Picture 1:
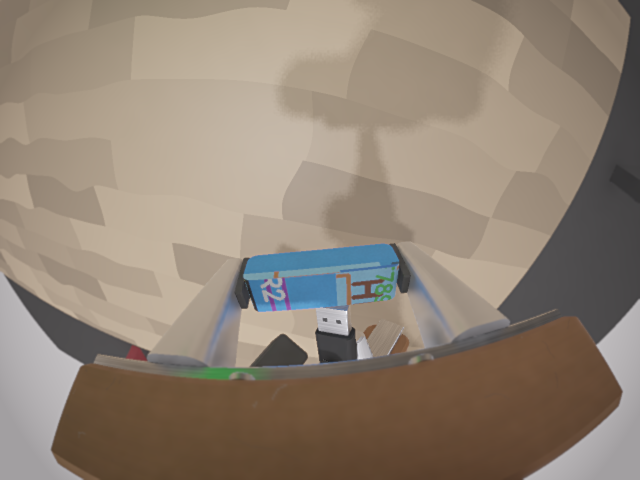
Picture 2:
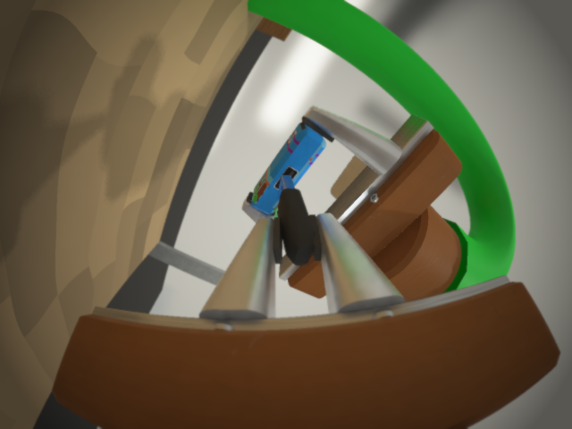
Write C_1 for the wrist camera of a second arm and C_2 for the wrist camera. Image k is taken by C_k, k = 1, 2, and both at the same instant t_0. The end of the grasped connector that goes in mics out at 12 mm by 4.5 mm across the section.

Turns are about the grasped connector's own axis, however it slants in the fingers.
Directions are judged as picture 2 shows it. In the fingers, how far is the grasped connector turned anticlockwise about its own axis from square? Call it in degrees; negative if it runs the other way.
-15

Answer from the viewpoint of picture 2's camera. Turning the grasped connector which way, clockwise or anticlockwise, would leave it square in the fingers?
Anticlockwise

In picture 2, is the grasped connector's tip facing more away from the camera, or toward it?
Away

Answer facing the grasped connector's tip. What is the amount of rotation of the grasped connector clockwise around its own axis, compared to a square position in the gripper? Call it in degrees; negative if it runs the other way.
-15
